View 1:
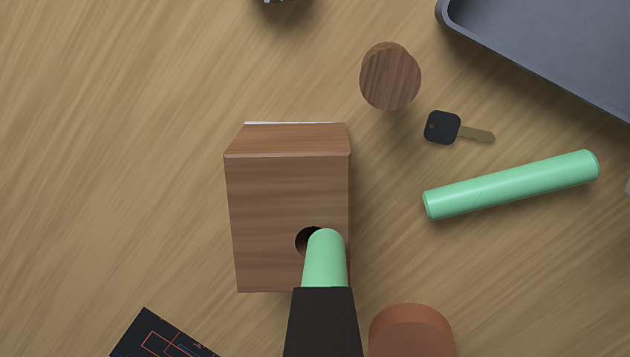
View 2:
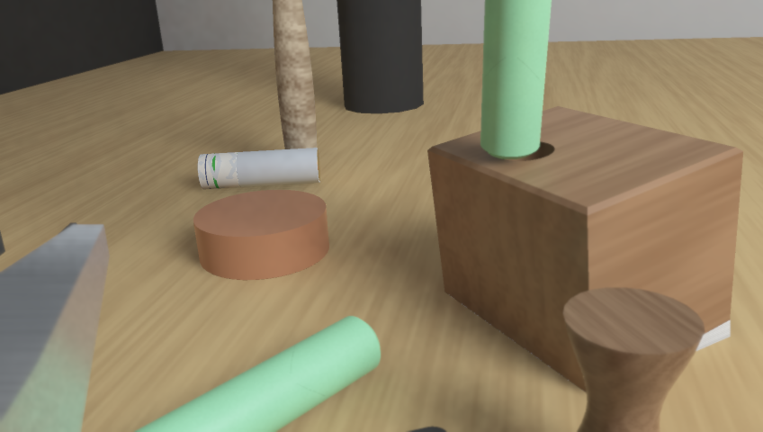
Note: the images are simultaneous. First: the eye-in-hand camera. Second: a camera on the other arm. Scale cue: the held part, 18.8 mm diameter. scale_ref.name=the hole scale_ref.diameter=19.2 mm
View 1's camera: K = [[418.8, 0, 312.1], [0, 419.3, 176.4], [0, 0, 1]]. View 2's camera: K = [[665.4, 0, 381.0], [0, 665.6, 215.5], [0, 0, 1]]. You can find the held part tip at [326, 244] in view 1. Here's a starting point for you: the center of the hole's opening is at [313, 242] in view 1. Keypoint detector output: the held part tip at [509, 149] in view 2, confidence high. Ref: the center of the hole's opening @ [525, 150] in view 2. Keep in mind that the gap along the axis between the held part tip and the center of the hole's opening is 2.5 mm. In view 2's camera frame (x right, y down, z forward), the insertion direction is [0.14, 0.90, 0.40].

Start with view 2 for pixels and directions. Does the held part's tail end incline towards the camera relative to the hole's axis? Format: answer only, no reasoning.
Yes
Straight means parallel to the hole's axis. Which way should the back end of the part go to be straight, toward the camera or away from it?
Away from the camera, by 6.7°.
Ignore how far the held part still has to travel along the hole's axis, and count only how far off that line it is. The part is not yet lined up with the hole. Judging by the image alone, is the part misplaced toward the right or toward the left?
Toward the left
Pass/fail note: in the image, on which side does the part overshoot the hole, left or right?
Left
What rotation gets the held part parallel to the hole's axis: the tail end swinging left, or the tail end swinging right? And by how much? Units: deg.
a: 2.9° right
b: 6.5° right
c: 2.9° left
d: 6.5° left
d
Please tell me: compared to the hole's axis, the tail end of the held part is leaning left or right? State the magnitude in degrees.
Right, 6.5°
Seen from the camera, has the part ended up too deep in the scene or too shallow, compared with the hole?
Too shallow
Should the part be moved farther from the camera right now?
Yes
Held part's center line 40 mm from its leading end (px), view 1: [324, 279]
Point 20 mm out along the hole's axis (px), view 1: [312, 264]
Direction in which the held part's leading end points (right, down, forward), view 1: [0.04, -0.20, 0.98]
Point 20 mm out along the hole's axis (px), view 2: [521, 91]
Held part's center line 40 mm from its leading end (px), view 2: [516, 26]
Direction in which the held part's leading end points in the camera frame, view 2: [0.05, 0.85, 0.53]
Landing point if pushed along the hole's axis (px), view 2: [509, 156]
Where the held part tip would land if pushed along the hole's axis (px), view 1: [326, 242]
